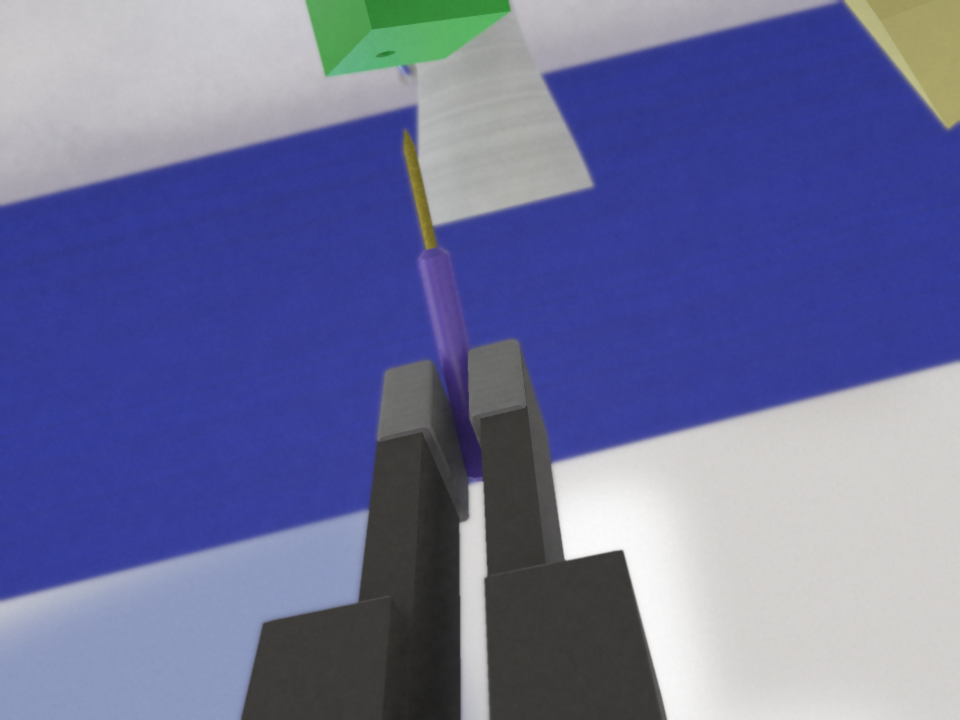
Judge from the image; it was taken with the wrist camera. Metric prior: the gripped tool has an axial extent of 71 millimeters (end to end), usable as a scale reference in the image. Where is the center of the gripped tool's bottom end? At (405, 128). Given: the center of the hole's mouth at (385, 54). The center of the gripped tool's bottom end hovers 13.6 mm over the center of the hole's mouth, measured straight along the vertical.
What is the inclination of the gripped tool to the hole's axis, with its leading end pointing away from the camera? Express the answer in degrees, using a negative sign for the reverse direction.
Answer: 0
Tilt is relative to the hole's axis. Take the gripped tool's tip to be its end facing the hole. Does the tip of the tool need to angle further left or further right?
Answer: Further left
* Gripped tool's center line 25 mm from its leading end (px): (434, 259)
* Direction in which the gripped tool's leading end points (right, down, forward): [-0.21, -0.96, -0.18]
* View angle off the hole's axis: 78°
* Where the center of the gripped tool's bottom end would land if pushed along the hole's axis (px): (386, 54)
